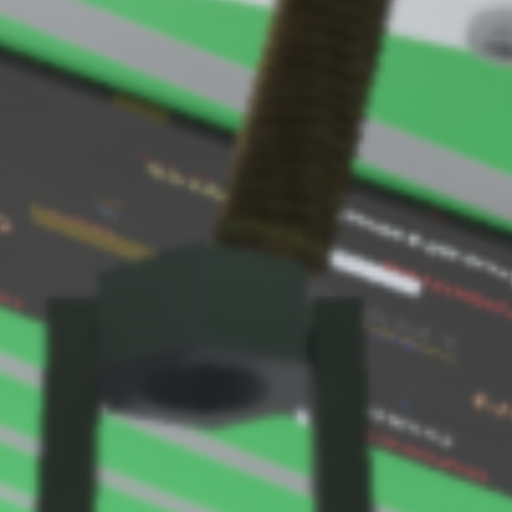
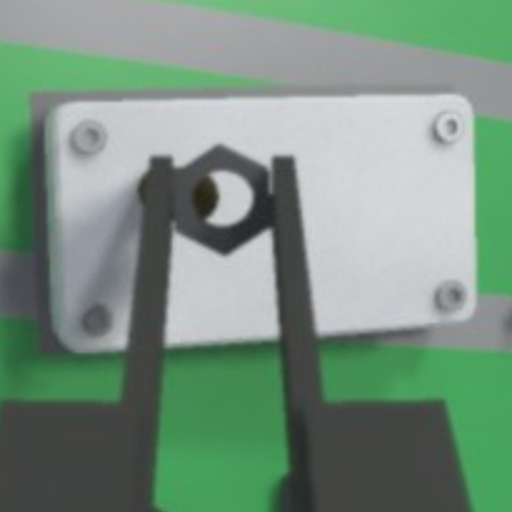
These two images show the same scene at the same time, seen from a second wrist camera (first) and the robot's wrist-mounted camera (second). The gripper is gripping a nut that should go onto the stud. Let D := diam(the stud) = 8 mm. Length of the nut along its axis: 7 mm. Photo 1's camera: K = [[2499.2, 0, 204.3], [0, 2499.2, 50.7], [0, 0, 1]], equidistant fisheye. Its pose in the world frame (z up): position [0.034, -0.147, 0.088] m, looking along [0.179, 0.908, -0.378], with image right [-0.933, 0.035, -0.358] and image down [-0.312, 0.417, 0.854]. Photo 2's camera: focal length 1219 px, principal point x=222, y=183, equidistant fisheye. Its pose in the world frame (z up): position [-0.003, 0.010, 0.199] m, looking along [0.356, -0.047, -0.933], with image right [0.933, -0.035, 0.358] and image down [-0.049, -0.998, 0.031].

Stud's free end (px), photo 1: x=269, y=256
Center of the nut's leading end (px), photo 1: x=204, y=288
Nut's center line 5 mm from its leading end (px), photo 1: x=204, y=362
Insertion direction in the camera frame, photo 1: [0.24, -0.89, 0.40]
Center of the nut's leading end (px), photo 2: x=222, y=195
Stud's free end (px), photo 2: x=193, y=196
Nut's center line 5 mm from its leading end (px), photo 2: x=222, y=200
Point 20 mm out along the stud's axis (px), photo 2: x=229, y=204
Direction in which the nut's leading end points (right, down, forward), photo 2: [0.00, -0.13, 0.99]
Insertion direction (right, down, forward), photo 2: [-0.24, -0.04, 0.97]
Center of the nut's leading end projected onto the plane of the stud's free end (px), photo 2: x=217, y=194
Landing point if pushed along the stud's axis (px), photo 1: x=216, y=244
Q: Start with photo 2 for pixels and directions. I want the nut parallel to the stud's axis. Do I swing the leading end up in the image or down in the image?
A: Down
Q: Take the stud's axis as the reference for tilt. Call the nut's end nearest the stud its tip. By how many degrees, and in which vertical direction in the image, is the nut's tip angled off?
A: 5.1° up
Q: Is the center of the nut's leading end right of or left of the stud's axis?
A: Right
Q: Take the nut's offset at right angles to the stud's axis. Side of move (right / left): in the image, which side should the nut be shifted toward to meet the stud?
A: Left
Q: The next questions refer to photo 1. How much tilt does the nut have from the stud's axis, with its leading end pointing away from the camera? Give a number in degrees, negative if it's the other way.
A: 6.2
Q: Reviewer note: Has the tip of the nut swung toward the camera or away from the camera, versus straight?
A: The tip has swung 6.2° away from the camera.
